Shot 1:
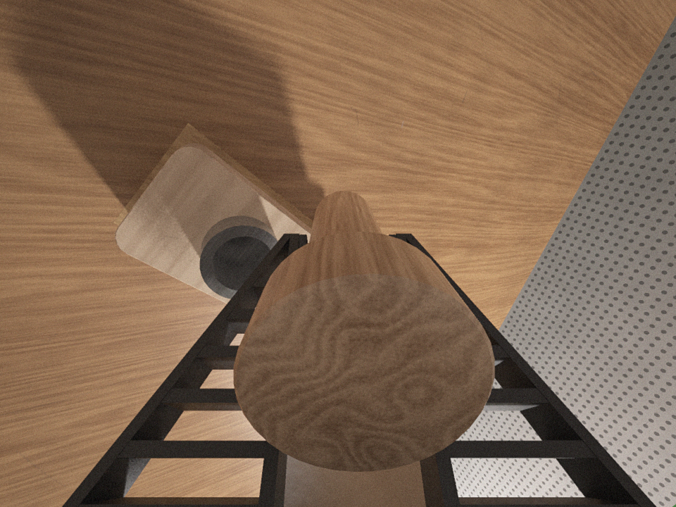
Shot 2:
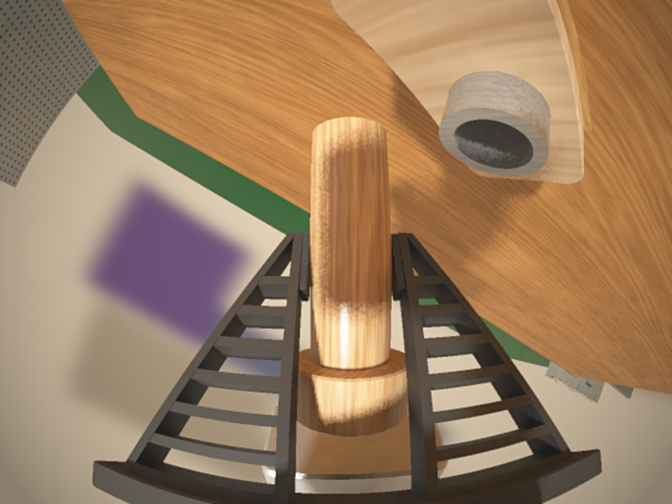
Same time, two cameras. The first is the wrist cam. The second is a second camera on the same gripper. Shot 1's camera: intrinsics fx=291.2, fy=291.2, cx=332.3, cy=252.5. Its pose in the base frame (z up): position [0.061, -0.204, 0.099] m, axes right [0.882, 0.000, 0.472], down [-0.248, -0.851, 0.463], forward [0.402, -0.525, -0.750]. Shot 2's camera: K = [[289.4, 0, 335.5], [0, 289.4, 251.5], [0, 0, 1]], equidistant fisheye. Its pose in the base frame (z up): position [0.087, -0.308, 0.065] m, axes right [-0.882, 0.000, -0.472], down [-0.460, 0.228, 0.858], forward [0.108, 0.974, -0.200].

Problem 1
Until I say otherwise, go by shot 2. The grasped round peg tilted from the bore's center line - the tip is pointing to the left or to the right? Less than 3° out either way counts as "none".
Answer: Left
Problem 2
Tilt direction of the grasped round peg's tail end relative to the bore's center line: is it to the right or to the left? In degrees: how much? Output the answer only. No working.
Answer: Right, 20.3°
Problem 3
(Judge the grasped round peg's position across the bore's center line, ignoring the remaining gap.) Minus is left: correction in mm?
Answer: 34.6 mm
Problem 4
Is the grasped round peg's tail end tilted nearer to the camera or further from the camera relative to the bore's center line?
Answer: Further
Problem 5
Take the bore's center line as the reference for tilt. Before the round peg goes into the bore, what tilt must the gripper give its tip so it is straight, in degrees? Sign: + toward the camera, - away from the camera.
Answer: -3.0°
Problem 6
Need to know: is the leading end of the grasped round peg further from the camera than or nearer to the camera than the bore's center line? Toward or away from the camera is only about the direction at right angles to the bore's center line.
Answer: Further
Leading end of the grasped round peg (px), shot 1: (343, 219)
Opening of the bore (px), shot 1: (244, 264)
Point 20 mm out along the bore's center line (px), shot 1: (250, 294)
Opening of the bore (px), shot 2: (493, 146)
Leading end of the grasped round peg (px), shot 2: (349, 135)
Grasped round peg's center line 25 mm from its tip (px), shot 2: (350, 229)
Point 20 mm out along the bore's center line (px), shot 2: (476, 224)
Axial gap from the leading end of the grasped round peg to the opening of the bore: 5.0 mm
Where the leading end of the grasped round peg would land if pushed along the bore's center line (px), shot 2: (355, 120)
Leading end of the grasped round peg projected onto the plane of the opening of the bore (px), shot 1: (337, 215)
